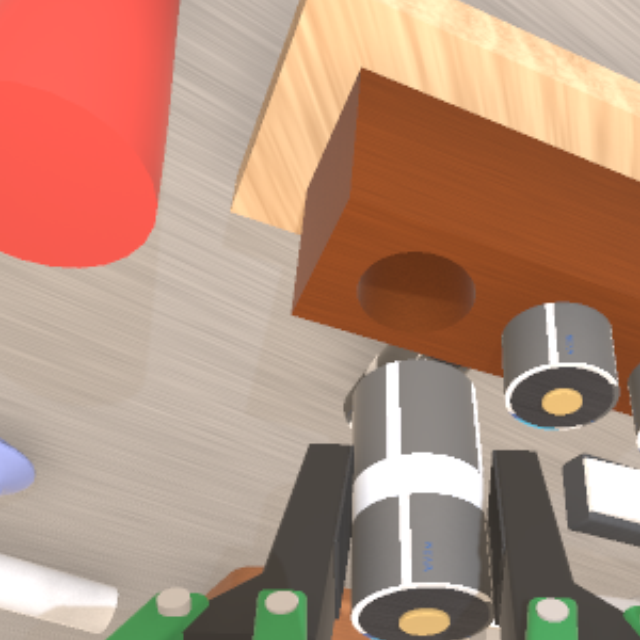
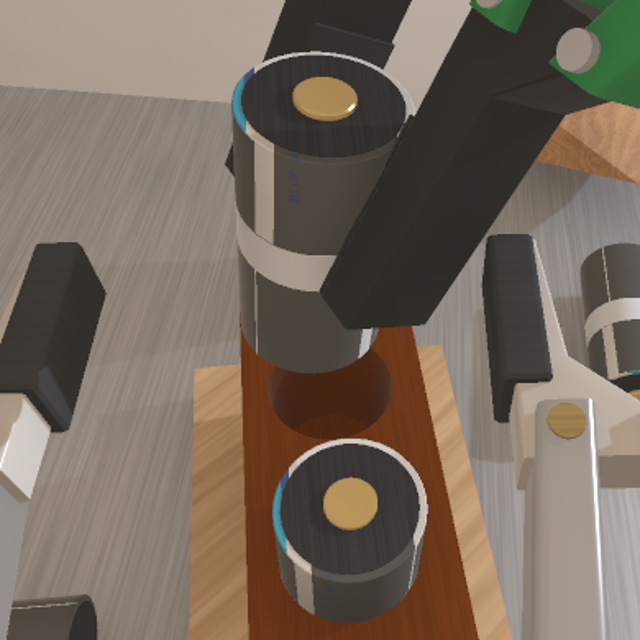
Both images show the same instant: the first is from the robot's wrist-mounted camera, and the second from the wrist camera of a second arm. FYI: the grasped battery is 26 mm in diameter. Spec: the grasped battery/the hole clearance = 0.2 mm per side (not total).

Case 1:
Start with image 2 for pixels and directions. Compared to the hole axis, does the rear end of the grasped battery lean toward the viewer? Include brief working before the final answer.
If it were straight, the grasped battery would be seen about 39° from end-on
It's seen about 38° from end-on
Its rear end leans 39 - 38 = 1° toward the viewer, so its tip points away from the viewer
Answer: Yes
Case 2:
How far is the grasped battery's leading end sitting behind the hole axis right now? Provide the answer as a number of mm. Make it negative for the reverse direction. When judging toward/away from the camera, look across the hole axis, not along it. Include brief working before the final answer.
Image 2: tip at (310, 317), hole at (330, 385)
Image 1: tip at (414, 398), hole at (416, 294)
Let g be the gap along the axis, d the offset away from image 2's camera, and s the offset to the right in image 2
s ≈ -3.5 mm
In image 2 it looks 12.9 mm out along the axis: 0.56 g + 0.83 d + 0.01 s = 12.9
In image 1 it looks 21.7 mm out along the axis: 0.74 g - 0.3 d - 0.6 s = 21.7
Solving: g = 25.8 mm, d = -1.8 mm
Answer: -1.8
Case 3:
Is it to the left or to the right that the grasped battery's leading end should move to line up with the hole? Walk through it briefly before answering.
Tip at (310, 317), hole at (330, 385)
Gap along the axis ≈ 25.7 mm
Pushed straight in, it lands at (314, 393)
Its miss has a component of 16.5 px to the left
Scale that way ≈ 4.72 px/mm
Offset = 16.5 / 4.72 = 3.5 mm
Answer: Right
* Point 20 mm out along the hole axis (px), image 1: (414, 365)
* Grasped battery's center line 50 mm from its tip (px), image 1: (424, 618)
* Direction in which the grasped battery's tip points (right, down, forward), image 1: [-0.06, -0.80, 0.59]
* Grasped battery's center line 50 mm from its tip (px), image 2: (324, 102)
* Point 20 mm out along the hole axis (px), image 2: (329, 327)
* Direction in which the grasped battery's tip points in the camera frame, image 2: [-0.14, 0.66, 0.74]
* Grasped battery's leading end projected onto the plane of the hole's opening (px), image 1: (416, 306)
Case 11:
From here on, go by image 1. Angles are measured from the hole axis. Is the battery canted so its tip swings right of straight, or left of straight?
Left
